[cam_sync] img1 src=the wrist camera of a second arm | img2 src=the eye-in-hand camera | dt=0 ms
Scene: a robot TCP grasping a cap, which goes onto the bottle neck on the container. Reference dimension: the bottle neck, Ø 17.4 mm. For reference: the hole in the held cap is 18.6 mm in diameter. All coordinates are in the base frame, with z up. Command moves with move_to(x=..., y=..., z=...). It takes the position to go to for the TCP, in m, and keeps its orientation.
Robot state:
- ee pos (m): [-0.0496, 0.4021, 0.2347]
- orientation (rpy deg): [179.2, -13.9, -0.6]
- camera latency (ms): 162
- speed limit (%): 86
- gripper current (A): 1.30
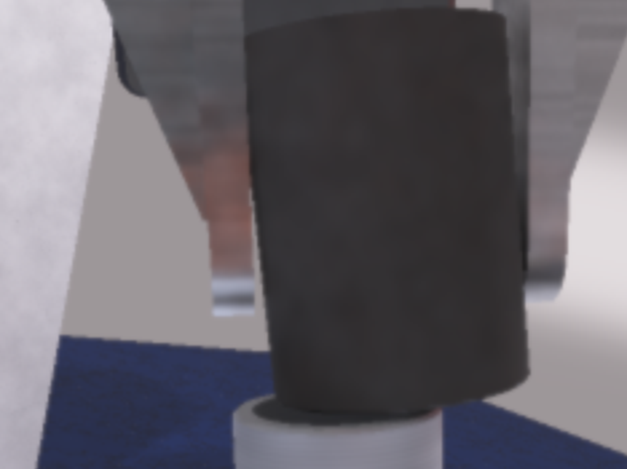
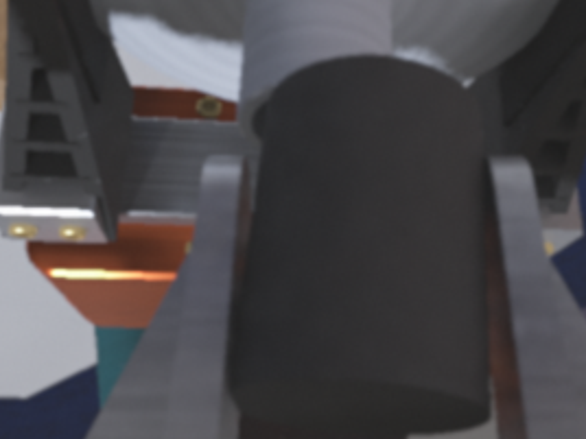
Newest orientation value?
[179.2, -13.9, -0.6]

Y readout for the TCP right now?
0.4021
